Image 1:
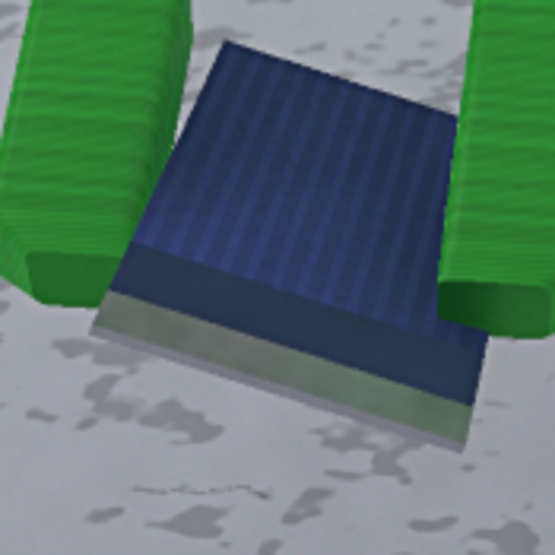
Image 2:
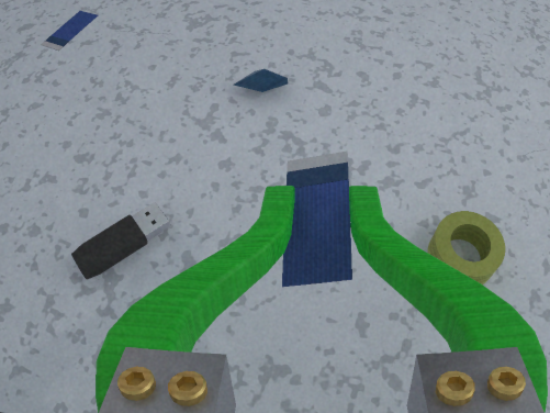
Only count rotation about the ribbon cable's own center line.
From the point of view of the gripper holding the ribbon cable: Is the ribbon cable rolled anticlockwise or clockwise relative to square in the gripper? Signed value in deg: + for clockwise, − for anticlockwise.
-15
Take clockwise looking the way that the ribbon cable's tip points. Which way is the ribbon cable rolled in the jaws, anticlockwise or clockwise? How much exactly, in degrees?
Anticlockwise, 15°
